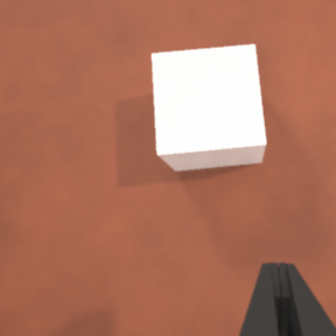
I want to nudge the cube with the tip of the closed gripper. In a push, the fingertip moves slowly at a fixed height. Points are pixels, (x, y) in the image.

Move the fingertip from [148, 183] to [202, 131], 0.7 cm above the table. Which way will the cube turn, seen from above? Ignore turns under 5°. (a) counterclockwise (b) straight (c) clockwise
a
